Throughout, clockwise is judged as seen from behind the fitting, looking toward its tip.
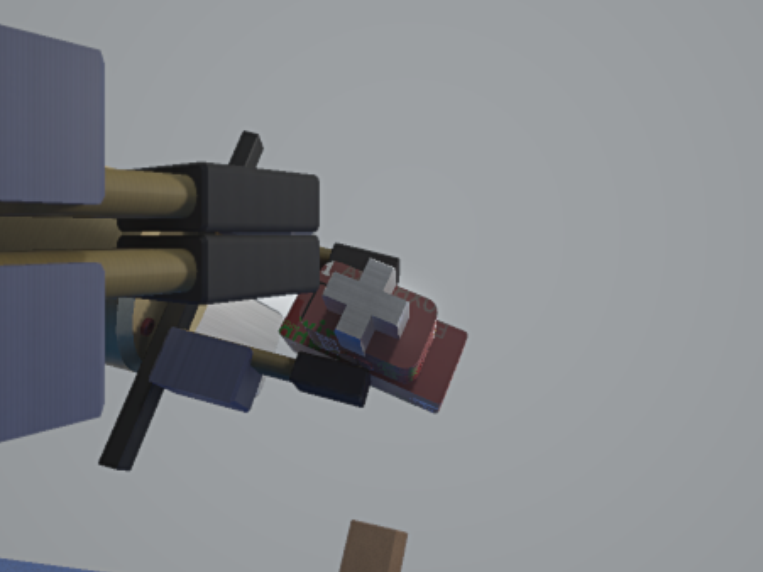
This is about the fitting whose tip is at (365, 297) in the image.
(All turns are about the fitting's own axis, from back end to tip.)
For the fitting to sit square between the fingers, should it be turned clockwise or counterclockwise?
clockwise
